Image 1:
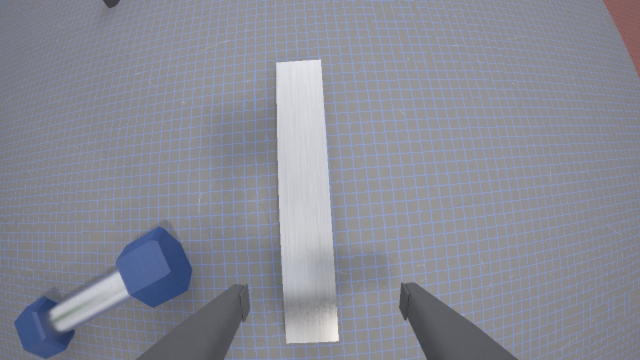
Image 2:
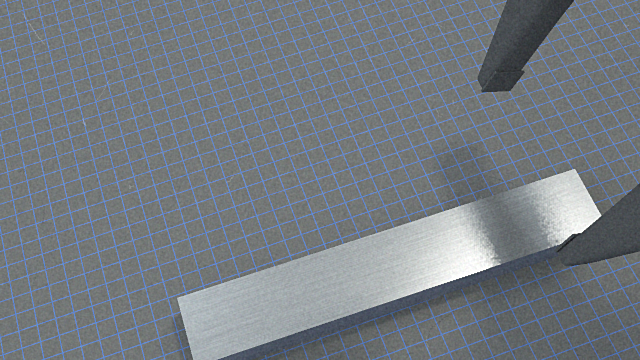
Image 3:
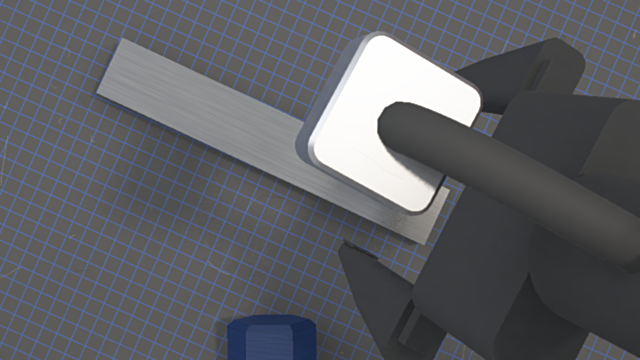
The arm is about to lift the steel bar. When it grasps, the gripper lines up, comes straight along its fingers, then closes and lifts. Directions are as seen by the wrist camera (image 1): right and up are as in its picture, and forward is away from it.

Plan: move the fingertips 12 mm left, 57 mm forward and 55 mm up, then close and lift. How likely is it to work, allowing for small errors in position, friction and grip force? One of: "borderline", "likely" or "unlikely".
likely
